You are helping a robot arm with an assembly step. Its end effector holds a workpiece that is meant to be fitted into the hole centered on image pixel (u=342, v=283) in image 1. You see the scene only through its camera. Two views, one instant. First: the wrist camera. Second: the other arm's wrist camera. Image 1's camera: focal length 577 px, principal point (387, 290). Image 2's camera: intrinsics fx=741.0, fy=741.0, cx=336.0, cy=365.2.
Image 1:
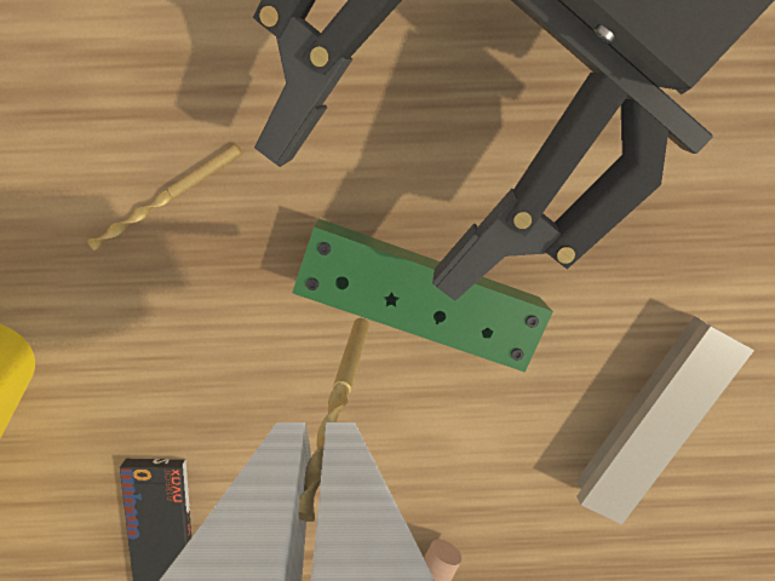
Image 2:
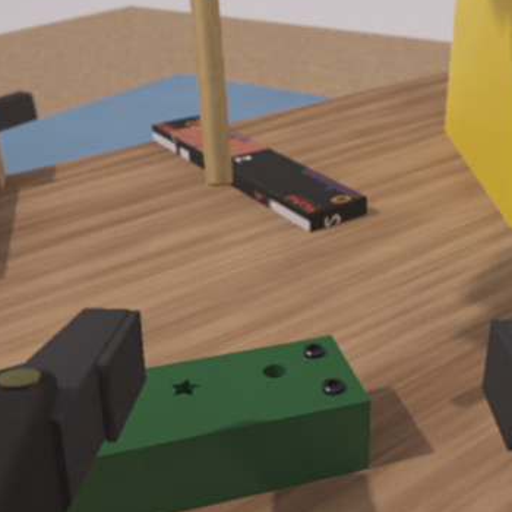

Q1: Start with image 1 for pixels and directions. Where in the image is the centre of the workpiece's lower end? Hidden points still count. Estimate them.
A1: (361, 323)
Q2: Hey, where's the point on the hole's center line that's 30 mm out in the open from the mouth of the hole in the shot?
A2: (335, 311)
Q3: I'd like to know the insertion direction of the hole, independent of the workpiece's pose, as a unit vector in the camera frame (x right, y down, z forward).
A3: [-0.01, -0.28, 0.96]
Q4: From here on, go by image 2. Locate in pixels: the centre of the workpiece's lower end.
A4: (219, 184)
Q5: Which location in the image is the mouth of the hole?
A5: (274, 371)
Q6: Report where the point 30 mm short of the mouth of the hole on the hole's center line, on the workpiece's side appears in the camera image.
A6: (265, 228)
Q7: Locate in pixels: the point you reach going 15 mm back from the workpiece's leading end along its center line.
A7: (211, 84)
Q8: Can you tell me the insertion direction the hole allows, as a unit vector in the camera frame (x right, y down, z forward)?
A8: [0.00, 0.82, 0.57]
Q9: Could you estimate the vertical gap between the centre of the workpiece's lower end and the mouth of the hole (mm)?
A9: 39.6 mm
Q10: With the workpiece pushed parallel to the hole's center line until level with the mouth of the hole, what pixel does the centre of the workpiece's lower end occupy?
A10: (239, 384)
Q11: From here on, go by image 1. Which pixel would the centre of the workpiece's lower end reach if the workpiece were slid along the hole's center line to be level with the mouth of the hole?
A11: (365, 284)
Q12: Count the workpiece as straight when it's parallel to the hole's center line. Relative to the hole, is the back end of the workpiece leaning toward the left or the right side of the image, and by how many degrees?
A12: Toward the left side, 5 degrees
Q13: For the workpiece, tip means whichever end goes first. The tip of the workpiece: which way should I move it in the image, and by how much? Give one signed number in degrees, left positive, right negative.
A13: 5°
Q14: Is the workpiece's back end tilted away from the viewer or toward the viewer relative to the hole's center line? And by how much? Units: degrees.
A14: away, 13 degrees
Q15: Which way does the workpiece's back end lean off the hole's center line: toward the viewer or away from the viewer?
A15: away
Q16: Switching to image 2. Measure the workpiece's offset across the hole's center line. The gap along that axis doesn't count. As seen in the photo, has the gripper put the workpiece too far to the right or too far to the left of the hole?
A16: It has put it too far to the left.
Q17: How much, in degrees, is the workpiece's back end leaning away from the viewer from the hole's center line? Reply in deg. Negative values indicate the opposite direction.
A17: 14
